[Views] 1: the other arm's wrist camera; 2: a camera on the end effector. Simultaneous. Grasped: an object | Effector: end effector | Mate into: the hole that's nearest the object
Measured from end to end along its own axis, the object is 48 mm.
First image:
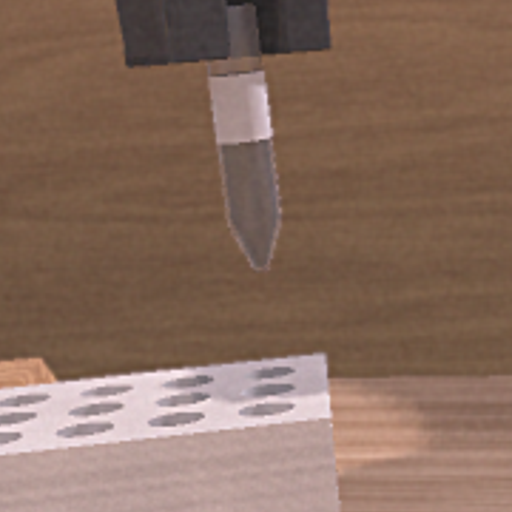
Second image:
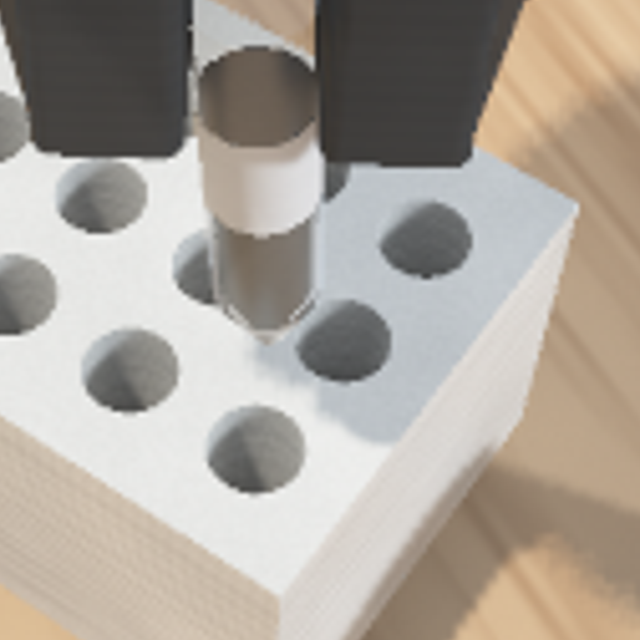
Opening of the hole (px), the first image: [266, 409]
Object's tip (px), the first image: [261, 270]
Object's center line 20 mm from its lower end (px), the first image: [247, 160]
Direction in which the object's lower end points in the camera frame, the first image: [0.12, 0.99, 0.08]
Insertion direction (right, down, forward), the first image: [0.09, 1.00, 0.03]
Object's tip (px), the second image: [269, 333]
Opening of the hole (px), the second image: [255, 449]
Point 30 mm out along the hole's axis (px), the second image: [262, 291]
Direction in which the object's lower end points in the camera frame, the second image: [0.04, 0.51, 0.86]
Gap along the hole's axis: 25.2 mm
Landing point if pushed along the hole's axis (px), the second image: [262, 462]
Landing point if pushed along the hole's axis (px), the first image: [274, 409]

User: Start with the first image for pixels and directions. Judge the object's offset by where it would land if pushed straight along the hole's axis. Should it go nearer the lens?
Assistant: No

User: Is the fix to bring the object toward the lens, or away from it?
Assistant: Away from the lens, 0.9 mm.

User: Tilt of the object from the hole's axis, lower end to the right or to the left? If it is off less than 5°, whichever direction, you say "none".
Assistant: none

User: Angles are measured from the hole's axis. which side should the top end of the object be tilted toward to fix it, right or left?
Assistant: right

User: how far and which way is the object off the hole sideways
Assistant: 1.4 mm right

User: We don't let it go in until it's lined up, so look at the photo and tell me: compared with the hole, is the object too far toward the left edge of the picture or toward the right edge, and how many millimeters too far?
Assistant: Toward the right edge, 1.4 mm

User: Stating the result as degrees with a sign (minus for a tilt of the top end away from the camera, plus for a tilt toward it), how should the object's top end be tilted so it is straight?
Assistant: -2°
